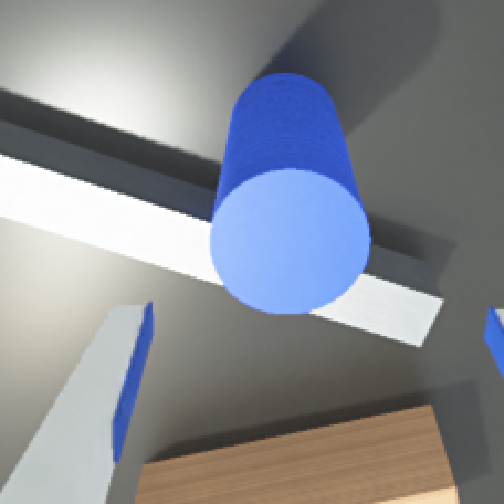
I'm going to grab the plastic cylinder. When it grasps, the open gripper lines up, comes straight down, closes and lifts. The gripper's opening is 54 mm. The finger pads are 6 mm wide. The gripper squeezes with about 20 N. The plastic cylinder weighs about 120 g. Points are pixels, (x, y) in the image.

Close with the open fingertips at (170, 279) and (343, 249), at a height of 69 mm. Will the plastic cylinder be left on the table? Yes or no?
Yes
